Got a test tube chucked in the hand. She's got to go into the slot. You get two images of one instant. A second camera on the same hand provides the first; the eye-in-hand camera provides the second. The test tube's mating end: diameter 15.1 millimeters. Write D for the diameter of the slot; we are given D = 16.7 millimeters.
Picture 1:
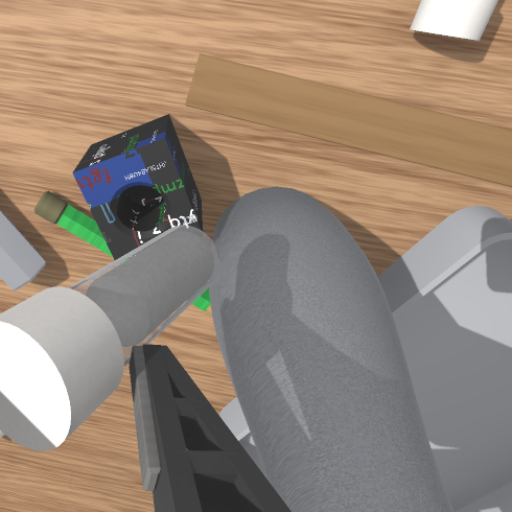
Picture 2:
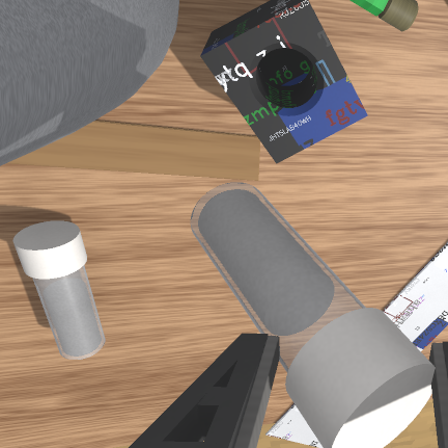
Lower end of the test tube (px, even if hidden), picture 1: [189, 257]
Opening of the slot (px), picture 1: [140, 211]
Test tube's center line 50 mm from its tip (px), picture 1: [33, 372]
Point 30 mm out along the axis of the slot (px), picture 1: [129, 256]
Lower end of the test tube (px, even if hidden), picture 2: [227, 212]
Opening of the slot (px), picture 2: [287, 80]
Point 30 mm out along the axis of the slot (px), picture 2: [292, 118]
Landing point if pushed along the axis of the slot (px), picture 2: [238, 125]
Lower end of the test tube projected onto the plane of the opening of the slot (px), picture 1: [189, 179]
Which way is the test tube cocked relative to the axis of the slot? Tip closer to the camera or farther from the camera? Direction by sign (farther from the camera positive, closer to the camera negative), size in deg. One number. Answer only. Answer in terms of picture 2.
-3
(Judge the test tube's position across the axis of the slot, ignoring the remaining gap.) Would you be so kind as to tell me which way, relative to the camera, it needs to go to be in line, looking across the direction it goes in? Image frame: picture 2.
Toward the camera
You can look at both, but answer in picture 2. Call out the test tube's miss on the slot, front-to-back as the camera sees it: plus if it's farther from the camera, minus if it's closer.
+14 mm
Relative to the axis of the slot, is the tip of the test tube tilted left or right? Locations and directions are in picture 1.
Right
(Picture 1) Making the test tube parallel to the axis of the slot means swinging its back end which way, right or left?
Right
